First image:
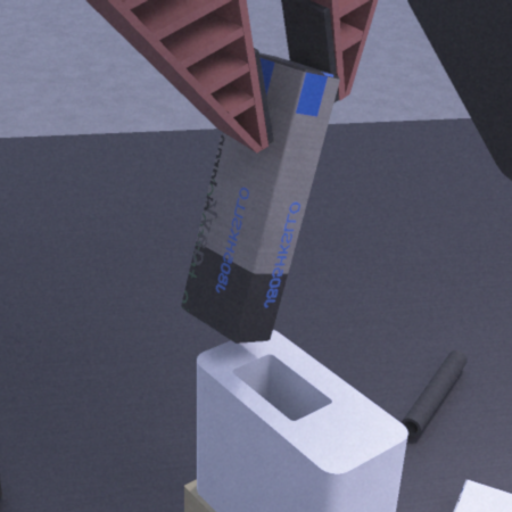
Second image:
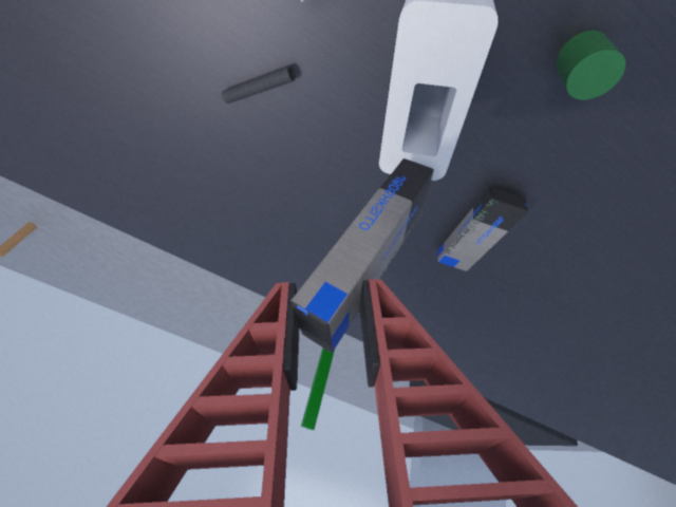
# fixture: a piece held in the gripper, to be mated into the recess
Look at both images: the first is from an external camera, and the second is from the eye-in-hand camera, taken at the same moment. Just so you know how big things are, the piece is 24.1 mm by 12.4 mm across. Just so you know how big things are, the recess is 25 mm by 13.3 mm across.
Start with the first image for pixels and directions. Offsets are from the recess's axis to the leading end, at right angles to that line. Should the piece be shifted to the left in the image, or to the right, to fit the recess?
It should be shifted to the right.
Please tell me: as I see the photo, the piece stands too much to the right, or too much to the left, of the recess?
Too much to the left
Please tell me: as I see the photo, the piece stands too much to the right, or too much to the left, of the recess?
Too much to the left
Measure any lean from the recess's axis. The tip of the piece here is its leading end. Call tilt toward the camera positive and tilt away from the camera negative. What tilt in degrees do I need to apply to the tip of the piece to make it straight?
-16°
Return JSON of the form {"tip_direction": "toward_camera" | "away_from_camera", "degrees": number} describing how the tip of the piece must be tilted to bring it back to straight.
{"tip_direction": "away_from_camera", "degrees": 16}
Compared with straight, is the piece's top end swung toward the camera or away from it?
The top end is swung away from the camera.
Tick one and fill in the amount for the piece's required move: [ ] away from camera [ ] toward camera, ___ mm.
Toward camera, 17.6 mm
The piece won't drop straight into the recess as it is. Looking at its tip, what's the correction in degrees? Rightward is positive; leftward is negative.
+12°
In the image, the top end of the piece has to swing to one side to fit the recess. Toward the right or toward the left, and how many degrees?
Toward the left, 12°
